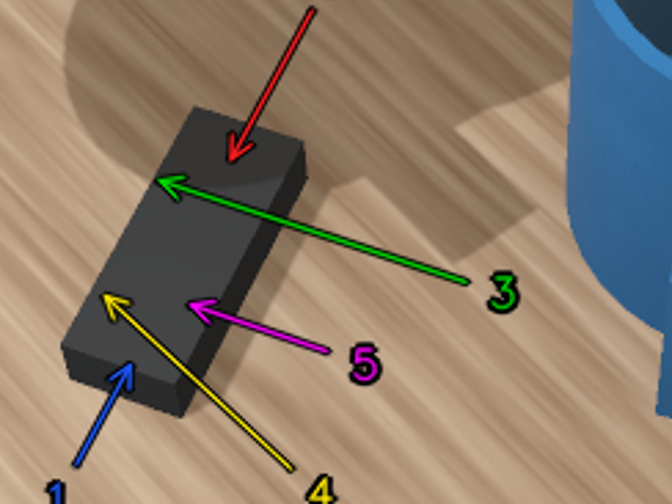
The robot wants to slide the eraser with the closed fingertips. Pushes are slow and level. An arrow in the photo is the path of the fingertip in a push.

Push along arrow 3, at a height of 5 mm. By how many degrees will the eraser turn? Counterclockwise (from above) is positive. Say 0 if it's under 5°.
52

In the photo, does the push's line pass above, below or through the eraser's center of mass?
Above it

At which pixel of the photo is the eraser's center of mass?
(188, 258)

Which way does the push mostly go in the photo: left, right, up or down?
left
